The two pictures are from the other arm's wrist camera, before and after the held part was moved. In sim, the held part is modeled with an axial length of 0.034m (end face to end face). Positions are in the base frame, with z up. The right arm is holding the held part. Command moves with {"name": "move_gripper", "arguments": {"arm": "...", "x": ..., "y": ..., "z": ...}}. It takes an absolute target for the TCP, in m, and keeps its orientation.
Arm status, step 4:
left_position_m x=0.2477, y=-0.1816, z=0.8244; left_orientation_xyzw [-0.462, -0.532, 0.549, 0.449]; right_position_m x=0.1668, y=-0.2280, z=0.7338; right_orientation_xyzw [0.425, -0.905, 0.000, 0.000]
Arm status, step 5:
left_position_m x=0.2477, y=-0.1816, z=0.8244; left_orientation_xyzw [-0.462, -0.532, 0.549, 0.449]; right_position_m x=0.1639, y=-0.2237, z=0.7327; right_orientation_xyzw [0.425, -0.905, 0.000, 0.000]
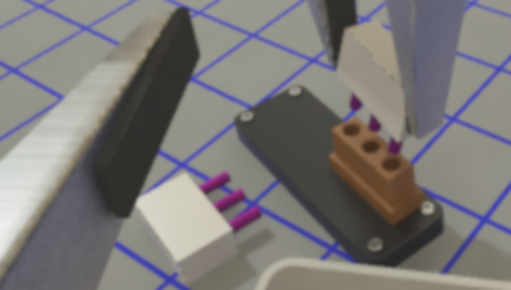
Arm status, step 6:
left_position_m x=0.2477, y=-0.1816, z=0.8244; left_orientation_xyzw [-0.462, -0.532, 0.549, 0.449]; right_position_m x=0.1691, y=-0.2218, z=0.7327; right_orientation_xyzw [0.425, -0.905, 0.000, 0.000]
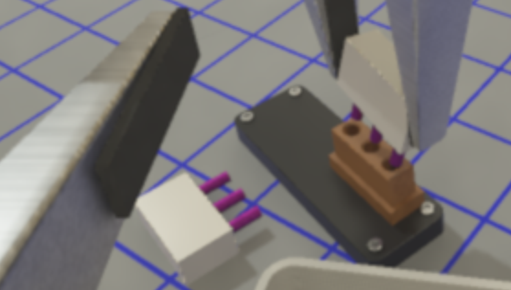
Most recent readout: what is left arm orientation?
[-0.462, -0.532, 0.549, 0.449]

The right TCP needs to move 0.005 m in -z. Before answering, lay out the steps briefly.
Now at x=0.1691, y=-0.2218, z=0.7327
Move by x=0.0000, y=0.0000, z=-0.0050
x: 0.1691 + 0.0000 = 0.1691
y: -0.2218 + 0.0000 = -0.2218
z: 0.7327 - 0.0050 = 0.7277
=> {"name": "move_gripper", "arguments": {"arm": "right", "x": 0.1691, "y": -0.2218, "z": 0.7277}}
